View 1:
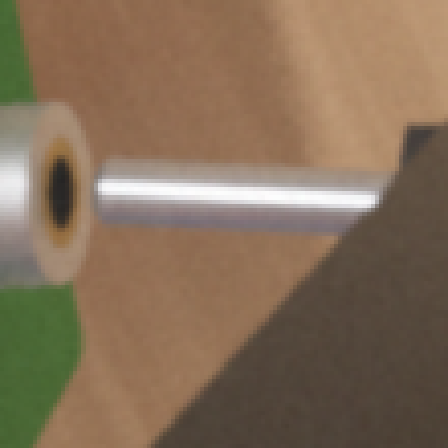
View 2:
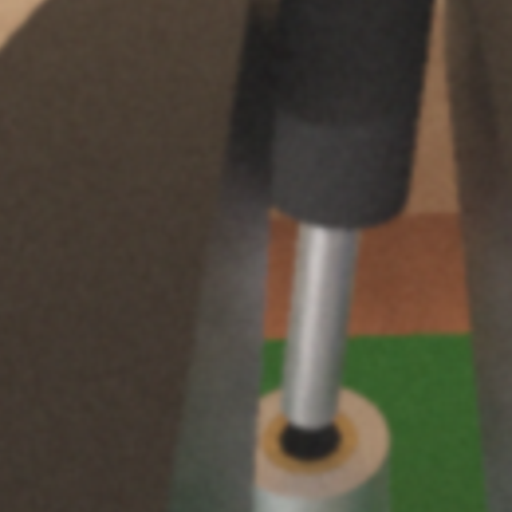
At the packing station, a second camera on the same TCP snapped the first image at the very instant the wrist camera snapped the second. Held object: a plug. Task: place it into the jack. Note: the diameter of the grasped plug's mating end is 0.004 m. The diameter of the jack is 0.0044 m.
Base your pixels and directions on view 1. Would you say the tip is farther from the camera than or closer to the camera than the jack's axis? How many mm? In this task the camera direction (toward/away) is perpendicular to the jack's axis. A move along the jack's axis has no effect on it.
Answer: 0.1 mm closer

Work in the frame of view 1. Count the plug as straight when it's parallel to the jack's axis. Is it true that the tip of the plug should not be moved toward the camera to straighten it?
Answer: Yes

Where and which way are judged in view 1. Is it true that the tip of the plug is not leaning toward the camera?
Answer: No

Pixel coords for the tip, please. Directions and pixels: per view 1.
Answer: (98, 190)

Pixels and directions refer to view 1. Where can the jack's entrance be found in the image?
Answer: (60, 192)

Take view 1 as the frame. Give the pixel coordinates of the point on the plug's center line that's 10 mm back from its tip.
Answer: (268, 199)

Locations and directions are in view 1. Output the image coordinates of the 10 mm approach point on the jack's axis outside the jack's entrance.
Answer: (229, 182)

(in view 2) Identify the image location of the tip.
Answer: (308, 413)

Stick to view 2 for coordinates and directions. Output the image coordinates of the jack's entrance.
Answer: (309, 439)

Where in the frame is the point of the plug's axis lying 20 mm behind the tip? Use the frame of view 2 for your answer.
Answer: (338, 158)

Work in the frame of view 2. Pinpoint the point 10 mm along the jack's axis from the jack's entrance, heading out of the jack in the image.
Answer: (305, 317)

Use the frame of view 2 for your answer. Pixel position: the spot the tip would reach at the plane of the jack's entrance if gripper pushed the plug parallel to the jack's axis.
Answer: (309, 440)

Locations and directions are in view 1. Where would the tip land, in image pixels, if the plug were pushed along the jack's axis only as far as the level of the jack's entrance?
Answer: (60, 192)
